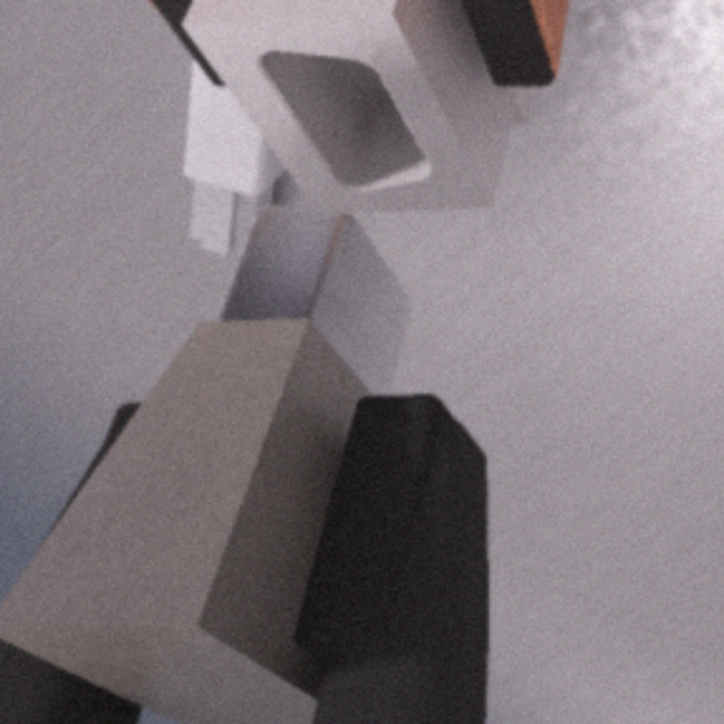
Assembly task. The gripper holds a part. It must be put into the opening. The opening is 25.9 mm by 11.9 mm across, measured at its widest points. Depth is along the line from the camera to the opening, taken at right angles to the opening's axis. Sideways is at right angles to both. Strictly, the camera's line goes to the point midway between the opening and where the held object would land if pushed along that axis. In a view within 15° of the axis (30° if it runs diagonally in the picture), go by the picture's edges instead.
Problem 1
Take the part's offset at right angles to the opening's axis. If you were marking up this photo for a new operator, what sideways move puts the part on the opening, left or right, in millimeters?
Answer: Left, 3.5 mm

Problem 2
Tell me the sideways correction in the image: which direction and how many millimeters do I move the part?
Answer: Left, 3.5 mm

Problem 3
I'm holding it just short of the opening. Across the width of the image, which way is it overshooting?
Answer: To the right.

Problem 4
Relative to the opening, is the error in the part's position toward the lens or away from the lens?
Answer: Toward the lens

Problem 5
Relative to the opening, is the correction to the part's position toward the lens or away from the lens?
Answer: Away from the lens

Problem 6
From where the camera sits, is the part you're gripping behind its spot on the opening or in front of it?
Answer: In front
